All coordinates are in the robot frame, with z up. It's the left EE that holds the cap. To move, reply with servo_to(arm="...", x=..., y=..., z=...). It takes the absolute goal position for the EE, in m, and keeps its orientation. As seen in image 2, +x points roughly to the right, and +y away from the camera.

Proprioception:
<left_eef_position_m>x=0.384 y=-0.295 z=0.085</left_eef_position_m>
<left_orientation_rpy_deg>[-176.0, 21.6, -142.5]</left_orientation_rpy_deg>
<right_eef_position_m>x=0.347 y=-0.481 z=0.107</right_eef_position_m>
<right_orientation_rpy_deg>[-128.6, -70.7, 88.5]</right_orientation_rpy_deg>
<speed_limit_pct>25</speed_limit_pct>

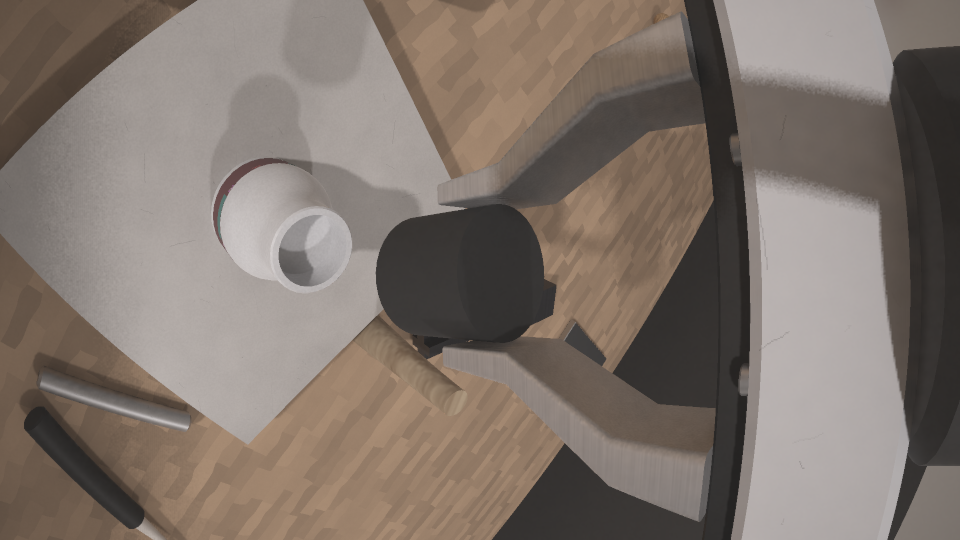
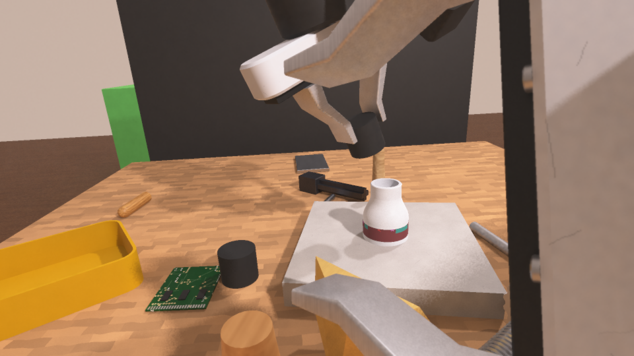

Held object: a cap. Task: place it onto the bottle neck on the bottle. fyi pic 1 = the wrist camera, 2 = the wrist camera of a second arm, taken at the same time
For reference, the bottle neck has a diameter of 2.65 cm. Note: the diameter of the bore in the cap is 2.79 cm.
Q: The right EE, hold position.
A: servo_to(arm="right", x=0.347, y=-0.481, z=0.107)
